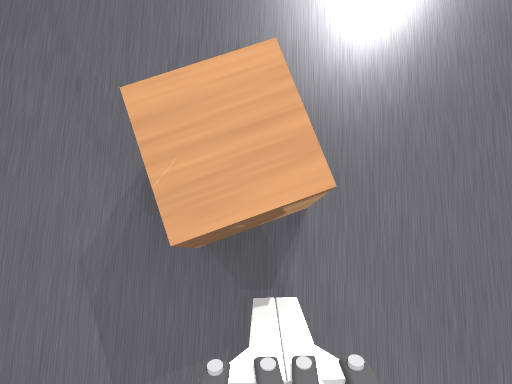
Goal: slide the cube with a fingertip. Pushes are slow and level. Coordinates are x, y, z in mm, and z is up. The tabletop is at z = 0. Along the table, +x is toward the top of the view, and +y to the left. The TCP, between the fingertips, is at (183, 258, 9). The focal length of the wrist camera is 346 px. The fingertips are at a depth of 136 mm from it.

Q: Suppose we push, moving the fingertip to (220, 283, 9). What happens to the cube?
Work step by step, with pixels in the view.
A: The push goes from (275, 309) to (212, 215).
In the view, it goes mostly up.
The center of mass is at (230, 158). Projected to the push's height, it's at (232, 168).
The push's line passes left of the center of mass.
Pushing up, left of the center of mass, turns it clockwise.
Answer: It slides, and turns clockwise by about 20° (seen from above).

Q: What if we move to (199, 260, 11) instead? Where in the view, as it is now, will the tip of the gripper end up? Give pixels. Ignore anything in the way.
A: (269, 267)

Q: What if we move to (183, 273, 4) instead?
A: (237, 307)
